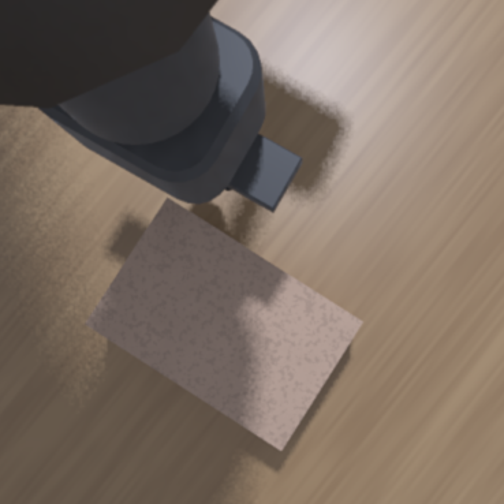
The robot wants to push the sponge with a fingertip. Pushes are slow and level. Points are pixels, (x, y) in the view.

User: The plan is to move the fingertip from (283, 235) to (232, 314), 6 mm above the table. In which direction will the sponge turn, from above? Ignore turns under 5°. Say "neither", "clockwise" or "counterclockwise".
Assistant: neither

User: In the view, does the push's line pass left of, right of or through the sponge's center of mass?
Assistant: Through it

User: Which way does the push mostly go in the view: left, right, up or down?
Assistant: down
